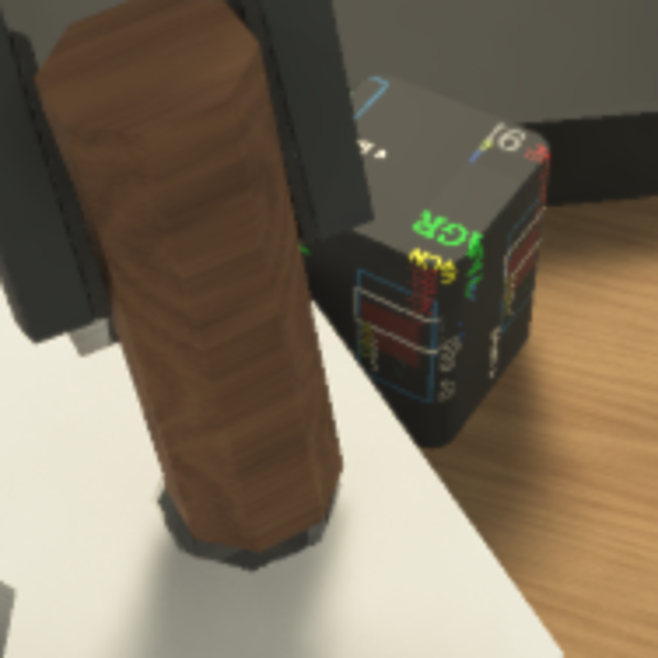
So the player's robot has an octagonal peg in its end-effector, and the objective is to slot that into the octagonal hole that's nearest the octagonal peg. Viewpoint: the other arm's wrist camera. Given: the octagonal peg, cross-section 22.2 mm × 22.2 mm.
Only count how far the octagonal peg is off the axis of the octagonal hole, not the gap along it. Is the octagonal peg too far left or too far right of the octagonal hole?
right
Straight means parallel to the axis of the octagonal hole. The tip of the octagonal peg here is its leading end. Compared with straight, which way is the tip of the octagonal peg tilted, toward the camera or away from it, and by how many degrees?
Toward the camera, 2°
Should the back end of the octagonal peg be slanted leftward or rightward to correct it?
It should be slanted rightward.
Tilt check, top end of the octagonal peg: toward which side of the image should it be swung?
Right
